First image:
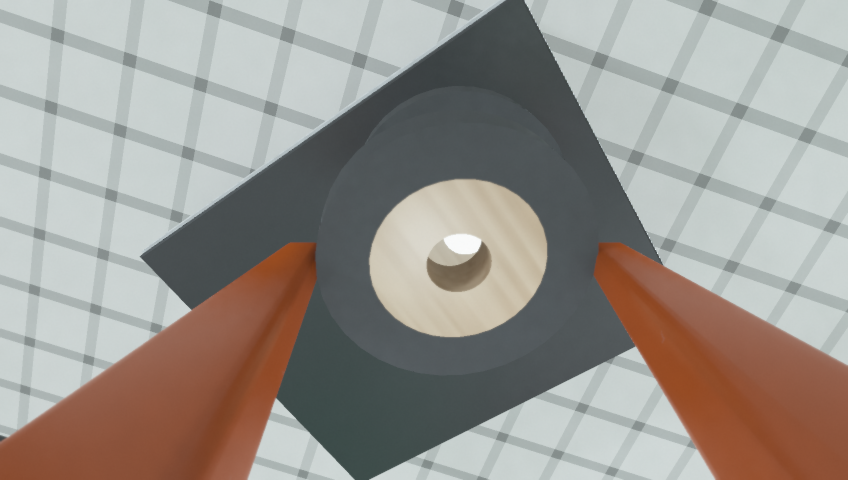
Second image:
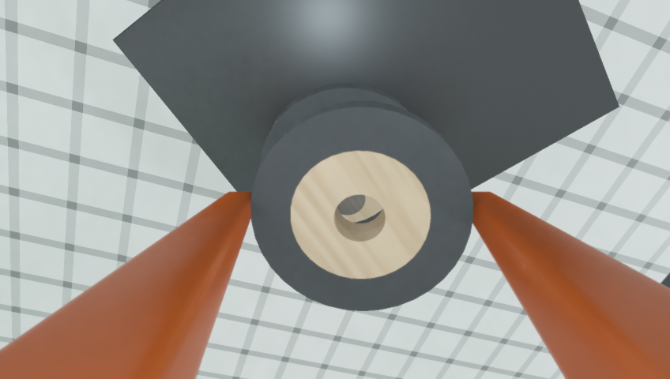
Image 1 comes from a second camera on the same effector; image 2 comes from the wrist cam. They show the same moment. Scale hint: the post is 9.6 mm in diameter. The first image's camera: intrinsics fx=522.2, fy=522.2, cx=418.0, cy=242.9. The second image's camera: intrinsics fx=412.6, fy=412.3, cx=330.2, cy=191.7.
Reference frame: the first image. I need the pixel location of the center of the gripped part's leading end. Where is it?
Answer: (451, 239)
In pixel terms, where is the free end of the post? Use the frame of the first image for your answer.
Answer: (466, 233)
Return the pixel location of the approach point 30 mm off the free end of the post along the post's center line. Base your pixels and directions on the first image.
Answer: (481, 305)
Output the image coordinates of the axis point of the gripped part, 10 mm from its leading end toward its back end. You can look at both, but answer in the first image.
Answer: (458, 262)
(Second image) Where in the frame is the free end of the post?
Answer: (347, 199)
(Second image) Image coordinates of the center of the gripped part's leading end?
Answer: (360, 202)
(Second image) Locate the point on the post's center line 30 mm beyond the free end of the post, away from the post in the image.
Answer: (353, 260)
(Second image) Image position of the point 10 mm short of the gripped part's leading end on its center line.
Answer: (359, 217)
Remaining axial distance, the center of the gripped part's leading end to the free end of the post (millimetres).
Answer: 2 mm
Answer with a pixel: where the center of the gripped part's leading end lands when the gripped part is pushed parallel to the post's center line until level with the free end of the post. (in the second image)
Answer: (359, 198)
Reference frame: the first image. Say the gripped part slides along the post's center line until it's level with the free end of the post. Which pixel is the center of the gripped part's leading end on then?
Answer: (450, 234)
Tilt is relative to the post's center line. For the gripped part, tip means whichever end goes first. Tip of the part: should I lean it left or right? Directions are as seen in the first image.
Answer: Right.
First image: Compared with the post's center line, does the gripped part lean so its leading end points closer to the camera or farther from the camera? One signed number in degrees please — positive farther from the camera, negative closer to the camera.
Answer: -4
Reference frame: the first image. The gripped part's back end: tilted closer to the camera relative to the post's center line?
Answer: No
